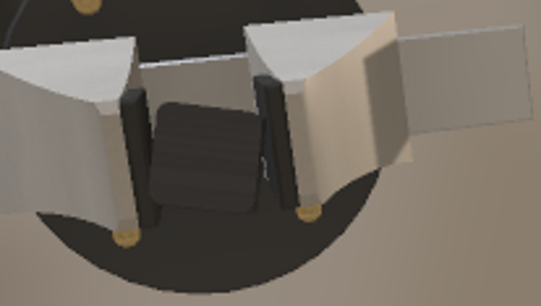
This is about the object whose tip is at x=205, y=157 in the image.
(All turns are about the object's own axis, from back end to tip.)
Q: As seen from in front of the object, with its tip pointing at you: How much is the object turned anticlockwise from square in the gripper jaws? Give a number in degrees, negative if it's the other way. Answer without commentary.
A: -14
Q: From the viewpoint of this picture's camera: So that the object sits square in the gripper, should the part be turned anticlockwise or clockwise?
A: Anticlockwise
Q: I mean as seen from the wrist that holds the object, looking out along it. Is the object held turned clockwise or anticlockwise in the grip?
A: Anticlockwise
